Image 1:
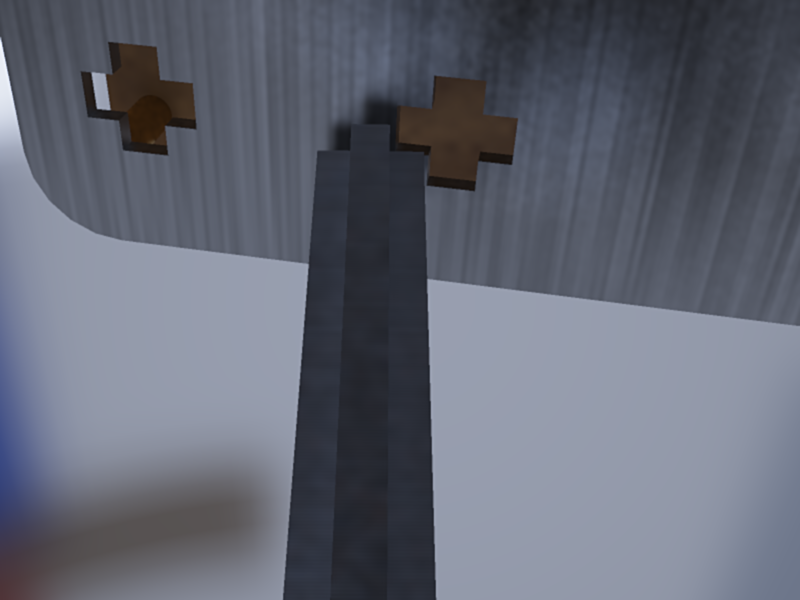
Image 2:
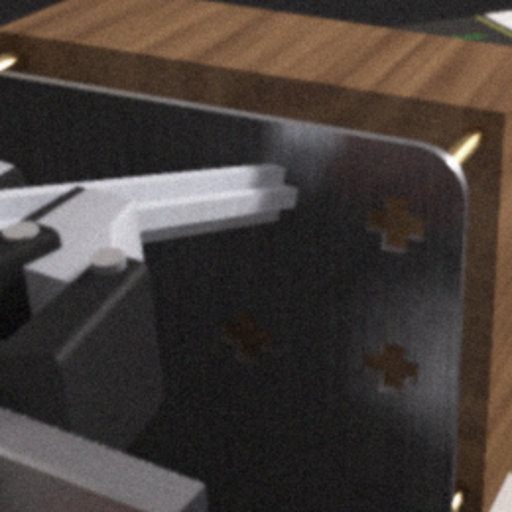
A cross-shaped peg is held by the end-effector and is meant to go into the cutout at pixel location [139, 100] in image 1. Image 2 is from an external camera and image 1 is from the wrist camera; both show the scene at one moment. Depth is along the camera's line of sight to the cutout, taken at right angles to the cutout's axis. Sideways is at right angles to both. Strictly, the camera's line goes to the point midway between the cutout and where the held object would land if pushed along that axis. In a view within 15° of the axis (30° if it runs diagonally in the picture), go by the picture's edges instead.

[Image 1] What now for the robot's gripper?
Swing the cross-shaped peg's rear end 9° left and 17° toward the top of the picture, pivoting on its leading end. Shift the cross-shaped peg 24.5 mm left and 4.4 mm toward the top of the picture. Then guide it straight in.
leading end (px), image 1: [370, 164]
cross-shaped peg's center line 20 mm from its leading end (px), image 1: [366, 323]
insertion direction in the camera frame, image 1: [0.16, -0.56, 0.81]
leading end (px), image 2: [274, 192]
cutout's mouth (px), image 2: [394, 224]
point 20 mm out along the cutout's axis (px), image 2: [352, 270]
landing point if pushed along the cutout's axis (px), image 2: [278, 188]
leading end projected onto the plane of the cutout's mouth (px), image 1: [374, 156]

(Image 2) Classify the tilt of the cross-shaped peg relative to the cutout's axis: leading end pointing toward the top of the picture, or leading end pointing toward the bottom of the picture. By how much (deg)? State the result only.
18° down

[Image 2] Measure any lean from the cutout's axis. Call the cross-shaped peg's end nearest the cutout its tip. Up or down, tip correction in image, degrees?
Up 18°
